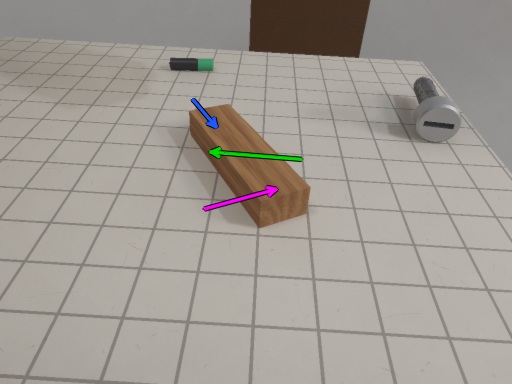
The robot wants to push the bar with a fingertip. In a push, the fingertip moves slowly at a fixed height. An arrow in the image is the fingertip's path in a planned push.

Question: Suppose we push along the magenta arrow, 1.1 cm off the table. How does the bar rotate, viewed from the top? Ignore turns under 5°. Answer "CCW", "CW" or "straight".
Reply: CCW

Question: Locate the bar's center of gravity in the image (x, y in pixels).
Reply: (241, 156)
